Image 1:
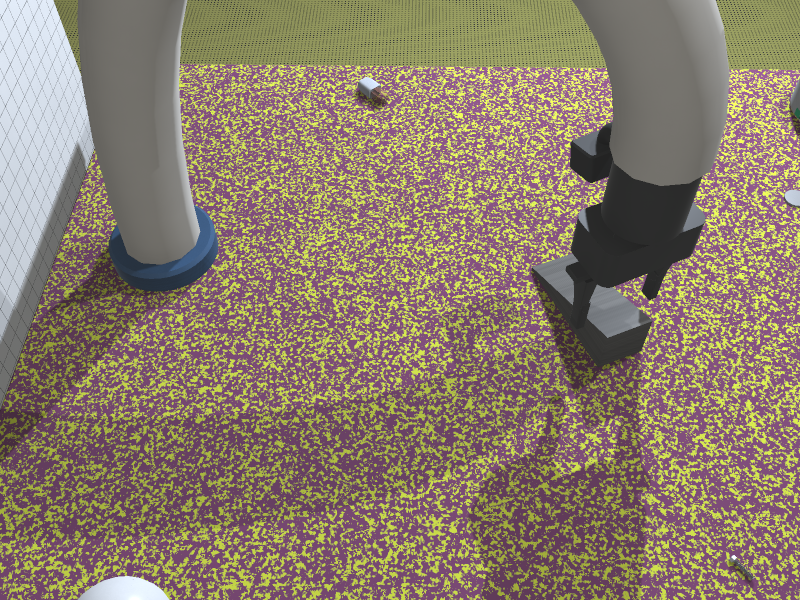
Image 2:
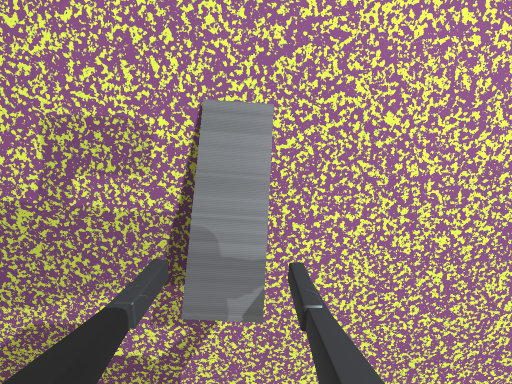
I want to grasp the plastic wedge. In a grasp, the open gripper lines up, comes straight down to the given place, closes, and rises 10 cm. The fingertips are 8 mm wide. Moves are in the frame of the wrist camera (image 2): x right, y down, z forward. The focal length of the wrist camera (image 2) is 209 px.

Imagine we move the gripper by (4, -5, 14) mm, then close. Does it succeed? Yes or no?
Yes
